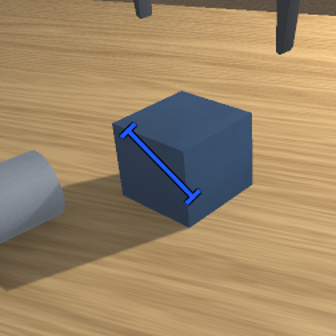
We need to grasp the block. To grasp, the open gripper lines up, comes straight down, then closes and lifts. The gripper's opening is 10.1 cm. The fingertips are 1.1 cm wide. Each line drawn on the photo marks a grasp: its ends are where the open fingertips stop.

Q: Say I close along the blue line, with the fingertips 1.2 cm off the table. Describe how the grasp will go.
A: A finger hits the block on the way in.
